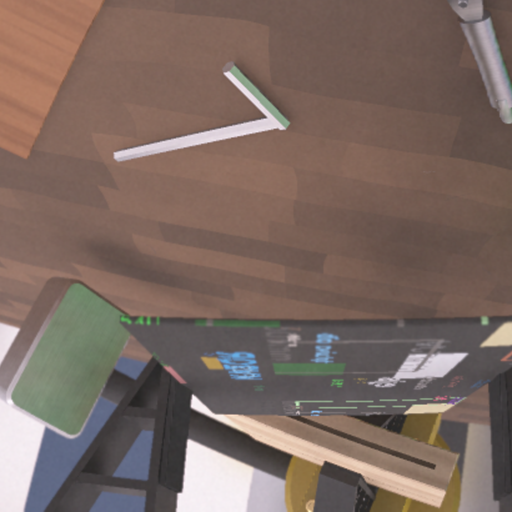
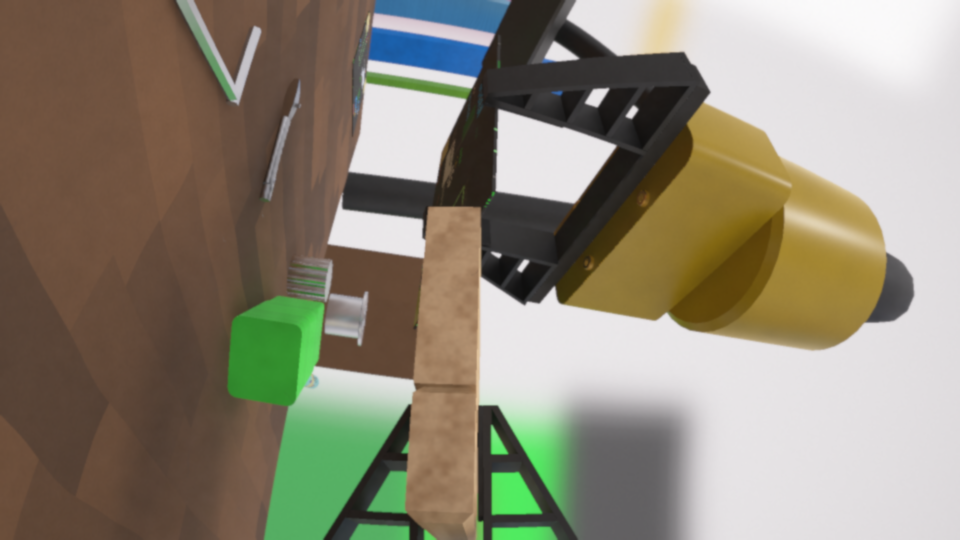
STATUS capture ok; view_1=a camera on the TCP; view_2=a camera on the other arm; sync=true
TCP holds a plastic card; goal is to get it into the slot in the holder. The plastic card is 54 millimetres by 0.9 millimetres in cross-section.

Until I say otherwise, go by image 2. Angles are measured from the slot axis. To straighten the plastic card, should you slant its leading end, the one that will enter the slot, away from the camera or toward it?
away
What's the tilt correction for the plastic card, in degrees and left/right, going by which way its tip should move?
2° right
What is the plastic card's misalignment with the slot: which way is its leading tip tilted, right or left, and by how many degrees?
Left, 2 degrees
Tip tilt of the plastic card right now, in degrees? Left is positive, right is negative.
+2°
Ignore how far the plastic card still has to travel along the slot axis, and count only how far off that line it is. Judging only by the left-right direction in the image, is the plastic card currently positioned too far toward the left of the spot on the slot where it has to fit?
Yes
